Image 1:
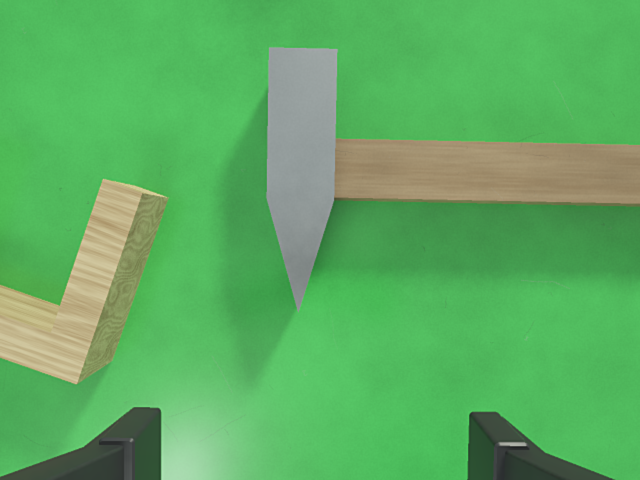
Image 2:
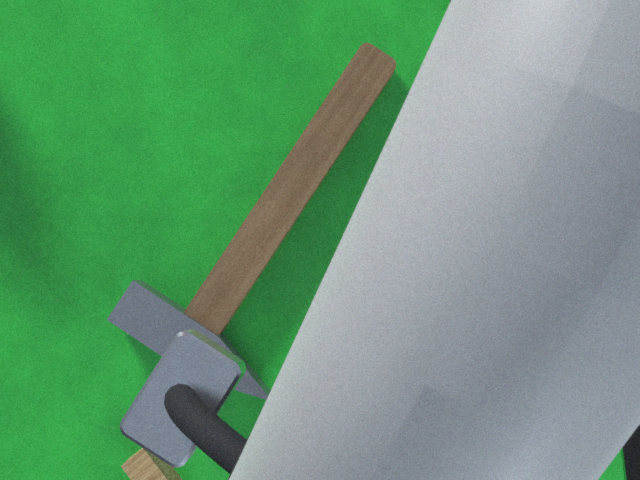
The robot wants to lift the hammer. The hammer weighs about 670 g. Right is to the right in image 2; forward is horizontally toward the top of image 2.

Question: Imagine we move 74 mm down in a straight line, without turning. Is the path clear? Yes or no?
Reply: Yes
